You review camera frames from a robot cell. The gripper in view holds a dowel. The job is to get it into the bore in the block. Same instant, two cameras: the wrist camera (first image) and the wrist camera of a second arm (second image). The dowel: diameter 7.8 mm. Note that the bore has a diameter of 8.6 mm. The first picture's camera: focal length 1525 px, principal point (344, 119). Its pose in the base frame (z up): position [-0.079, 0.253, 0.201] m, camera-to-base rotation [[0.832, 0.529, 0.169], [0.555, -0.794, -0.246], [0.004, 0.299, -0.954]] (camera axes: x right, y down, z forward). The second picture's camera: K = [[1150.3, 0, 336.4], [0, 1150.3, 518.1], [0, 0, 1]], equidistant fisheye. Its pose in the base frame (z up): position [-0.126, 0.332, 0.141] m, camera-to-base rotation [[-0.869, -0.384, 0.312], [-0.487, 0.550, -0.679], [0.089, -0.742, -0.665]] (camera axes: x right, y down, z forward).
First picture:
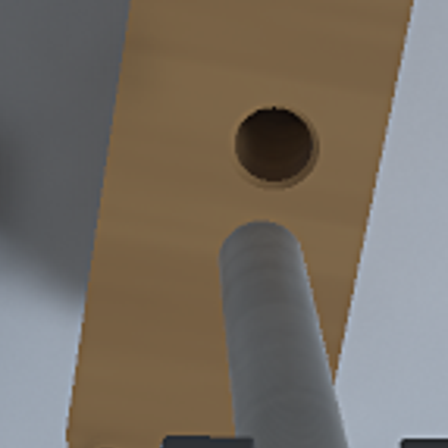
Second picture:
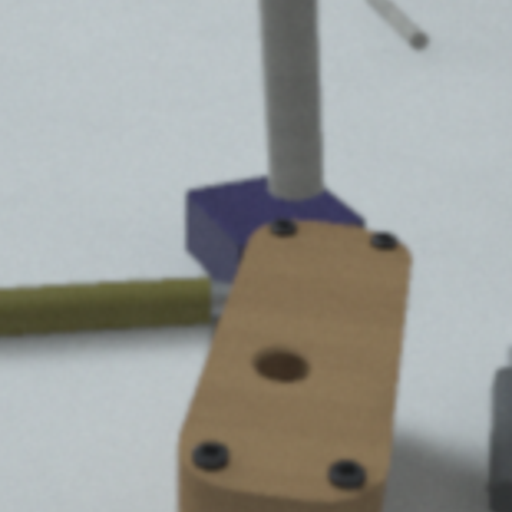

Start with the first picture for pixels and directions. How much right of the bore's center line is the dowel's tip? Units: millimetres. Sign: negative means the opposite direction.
0
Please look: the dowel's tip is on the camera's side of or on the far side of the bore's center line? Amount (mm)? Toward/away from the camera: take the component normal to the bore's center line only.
1 mm to the far side
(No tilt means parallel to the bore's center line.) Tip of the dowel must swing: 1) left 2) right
2
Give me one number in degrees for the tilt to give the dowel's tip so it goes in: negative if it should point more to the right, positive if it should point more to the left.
-6°
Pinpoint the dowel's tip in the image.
(260, 260)
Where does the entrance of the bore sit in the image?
(273, 146)
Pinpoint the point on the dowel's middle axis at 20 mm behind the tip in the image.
(277, 358)
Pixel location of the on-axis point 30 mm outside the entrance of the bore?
(259, 251)
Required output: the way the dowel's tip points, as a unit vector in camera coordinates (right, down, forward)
[-0.12, -0.30, 0.95]
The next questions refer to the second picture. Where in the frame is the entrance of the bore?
(283, 363)
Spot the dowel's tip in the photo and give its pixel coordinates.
(296, 187)
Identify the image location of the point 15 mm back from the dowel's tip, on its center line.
(292, 87)
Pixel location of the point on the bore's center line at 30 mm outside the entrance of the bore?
(297, 185)
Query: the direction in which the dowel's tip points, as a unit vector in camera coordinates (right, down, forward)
[0.02, 0.74, 0.67]
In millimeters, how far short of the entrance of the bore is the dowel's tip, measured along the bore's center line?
29 mm
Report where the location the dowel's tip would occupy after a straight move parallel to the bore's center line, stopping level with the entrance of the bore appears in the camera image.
(283, 359)
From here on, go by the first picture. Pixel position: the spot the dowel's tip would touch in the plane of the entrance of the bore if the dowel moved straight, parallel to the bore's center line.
(273, 157)
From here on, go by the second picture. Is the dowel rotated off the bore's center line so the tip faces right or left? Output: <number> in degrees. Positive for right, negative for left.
+7
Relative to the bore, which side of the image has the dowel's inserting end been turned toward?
Right
